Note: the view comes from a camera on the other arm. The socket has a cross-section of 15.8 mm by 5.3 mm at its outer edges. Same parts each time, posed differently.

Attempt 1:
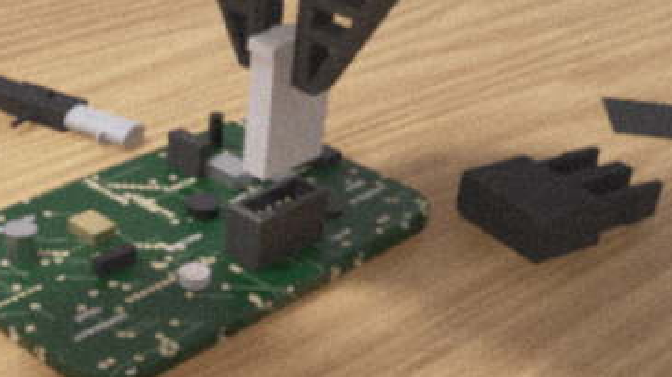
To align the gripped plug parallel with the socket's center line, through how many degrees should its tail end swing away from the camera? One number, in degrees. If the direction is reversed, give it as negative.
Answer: 0
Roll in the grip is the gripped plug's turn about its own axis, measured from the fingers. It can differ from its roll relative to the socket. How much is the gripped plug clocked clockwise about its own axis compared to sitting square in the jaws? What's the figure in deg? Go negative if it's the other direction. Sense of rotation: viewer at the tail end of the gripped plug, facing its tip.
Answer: 0
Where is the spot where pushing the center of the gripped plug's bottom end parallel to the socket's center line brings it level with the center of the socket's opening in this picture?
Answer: (279, 196)

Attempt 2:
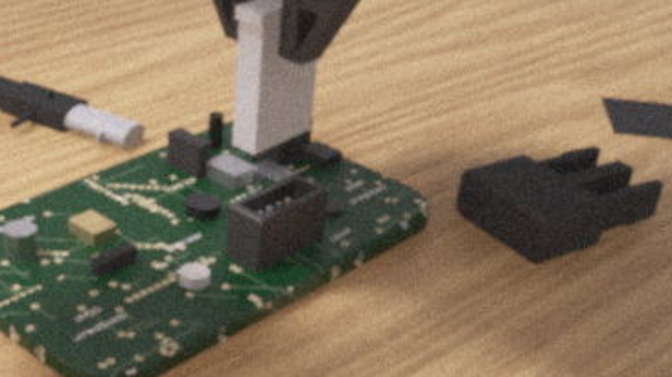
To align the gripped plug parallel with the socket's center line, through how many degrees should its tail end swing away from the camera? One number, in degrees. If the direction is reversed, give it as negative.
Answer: -1
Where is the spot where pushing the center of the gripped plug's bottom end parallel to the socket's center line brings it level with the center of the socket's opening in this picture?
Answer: (266, 201)

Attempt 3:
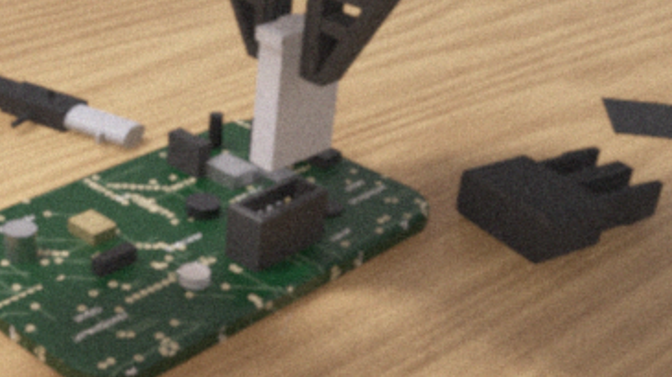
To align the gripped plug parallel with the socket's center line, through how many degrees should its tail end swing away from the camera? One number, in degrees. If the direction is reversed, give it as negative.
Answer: 0
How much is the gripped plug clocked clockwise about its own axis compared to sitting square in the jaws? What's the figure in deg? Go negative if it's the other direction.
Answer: 0
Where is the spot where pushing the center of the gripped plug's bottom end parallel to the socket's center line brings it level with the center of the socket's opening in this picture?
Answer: (286, 201)
